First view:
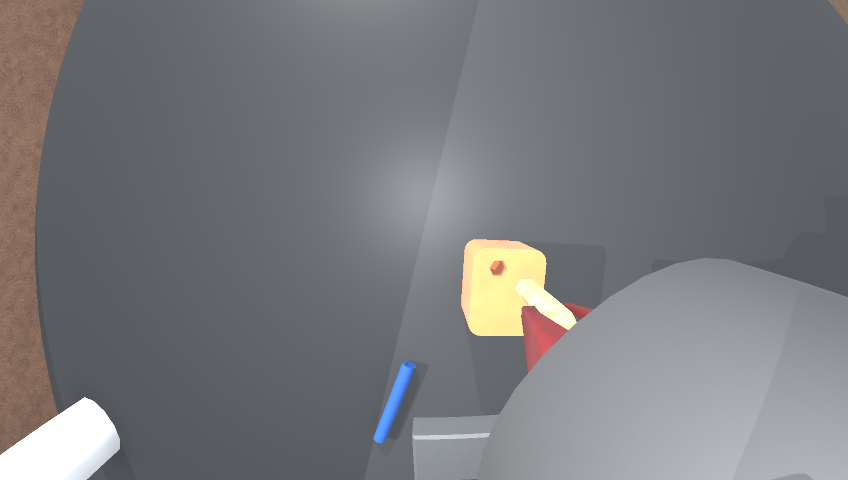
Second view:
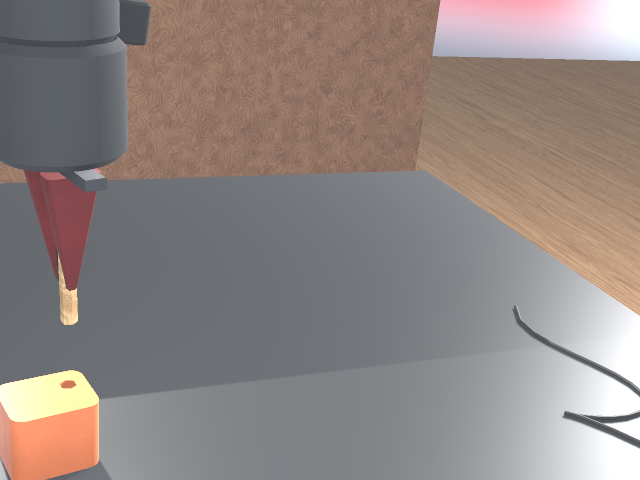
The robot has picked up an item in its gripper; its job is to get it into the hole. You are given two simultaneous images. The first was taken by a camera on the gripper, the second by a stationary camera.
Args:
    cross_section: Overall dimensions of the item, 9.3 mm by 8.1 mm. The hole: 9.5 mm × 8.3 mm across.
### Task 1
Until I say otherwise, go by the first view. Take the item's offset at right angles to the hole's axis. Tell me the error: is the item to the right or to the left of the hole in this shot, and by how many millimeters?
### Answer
To the right, 3 millimeters

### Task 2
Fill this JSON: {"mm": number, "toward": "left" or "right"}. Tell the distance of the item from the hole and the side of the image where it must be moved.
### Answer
{"mm": 3, "toward": "left"}

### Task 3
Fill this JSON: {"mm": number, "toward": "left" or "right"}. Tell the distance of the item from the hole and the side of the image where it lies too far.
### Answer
{"mm": 3, "toward": "right"}

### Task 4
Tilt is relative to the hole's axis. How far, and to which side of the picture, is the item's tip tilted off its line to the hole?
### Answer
2° to the left

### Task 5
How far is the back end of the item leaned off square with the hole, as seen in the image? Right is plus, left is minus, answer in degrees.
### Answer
2°

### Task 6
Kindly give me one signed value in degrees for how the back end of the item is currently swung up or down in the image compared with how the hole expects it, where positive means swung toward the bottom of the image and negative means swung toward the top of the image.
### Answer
+2°
